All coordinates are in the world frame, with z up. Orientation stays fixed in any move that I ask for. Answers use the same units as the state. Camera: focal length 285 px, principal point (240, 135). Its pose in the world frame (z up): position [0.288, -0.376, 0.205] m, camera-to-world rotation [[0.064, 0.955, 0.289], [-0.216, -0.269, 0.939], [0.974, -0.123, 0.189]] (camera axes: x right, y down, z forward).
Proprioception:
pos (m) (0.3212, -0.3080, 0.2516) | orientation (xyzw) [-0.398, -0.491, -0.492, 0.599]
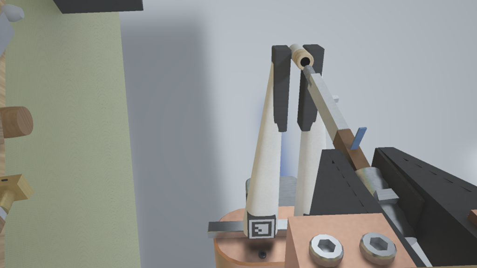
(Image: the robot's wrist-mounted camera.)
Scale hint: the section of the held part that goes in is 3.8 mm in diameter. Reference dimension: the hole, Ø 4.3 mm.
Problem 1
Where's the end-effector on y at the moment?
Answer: -0.3080 m
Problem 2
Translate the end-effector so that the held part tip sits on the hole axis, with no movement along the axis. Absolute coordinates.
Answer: (0.3217, -0.3083, 0.2534)
